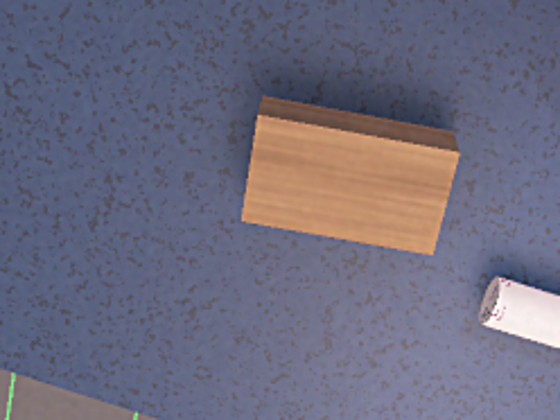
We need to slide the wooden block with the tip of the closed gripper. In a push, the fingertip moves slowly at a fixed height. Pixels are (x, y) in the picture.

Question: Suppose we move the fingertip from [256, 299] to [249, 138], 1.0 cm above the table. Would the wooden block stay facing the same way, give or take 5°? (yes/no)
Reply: no
